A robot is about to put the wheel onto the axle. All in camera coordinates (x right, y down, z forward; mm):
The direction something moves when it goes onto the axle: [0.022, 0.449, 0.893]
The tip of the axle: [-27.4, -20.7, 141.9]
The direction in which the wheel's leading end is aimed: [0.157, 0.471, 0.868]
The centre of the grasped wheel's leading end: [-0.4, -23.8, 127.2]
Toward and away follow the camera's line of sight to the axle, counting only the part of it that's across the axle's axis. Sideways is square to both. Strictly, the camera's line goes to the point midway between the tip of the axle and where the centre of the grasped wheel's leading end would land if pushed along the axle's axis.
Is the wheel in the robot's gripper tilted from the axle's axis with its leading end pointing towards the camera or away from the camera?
towards
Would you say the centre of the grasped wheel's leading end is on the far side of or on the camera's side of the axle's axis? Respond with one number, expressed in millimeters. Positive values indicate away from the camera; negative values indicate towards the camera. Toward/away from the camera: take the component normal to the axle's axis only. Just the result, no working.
-9.2
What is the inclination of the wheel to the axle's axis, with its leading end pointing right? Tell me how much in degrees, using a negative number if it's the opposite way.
7
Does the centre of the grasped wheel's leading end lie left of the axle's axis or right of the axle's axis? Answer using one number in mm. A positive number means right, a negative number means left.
26.0
